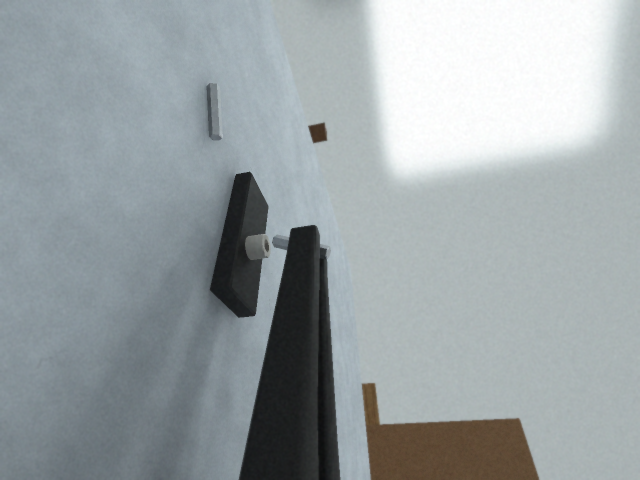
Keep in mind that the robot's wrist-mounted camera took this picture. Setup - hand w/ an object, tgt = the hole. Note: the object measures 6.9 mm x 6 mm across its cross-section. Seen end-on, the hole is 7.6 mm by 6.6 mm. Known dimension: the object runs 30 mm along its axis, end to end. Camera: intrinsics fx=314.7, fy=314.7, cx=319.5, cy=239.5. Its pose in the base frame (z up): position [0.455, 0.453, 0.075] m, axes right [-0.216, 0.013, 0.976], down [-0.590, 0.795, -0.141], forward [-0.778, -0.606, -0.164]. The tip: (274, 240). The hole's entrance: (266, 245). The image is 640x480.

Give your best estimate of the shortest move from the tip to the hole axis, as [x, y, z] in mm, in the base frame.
[-1.3, 1.5, 0.0]

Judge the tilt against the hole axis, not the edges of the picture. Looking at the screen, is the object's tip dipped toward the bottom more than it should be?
No

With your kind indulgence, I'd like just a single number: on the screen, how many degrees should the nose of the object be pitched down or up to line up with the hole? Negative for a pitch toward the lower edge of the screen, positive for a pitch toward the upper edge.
-19°

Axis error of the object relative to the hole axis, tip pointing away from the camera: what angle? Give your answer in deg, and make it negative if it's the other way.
11

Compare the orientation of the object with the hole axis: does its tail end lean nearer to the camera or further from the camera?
nearer

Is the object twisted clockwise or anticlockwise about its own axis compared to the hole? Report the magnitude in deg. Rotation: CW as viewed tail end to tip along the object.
Hard to tell from this view: somewhere between 20 degrees clockwise and 16 degrees anticlockwise. I'd look again from closer, or from another side.

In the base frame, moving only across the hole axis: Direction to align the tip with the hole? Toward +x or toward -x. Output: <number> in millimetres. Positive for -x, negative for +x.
1.3

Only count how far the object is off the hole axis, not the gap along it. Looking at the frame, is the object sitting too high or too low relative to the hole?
Too high

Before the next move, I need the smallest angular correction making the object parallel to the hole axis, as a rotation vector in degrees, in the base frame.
[22, 4, 0]

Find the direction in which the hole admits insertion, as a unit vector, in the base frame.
[0.00, 0.00, -1.00]

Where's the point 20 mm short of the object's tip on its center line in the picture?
(309, 248)

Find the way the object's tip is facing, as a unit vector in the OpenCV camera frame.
[-0.92, -0.20, 0.33]

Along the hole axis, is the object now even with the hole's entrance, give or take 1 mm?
no

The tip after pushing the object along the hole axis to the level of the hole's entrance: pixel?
(266, 241)
